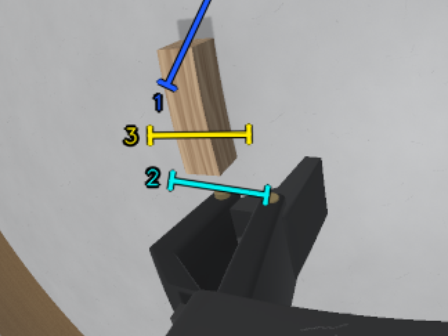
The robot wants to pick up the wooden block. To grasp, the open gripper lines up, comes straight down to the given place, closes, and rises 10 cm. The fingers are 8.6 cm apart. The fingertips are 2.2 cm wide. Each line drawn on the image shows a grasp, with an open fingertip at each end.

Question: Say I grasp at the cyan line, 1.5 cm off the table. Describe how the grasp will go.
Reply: The fingers miss it, and close on air.
